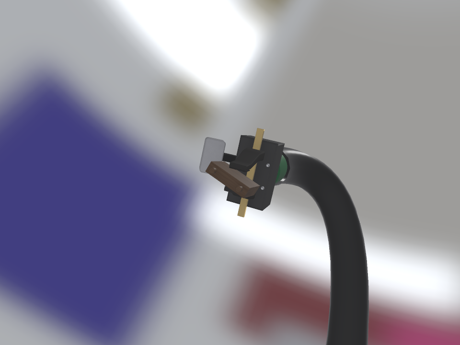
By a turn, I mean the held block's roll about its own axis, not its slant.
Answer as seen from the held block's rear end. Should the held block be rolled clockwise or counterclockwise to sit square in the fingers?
Clockwise

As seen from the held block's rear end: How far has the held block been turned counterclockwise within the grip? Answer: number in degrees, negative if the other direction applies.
19
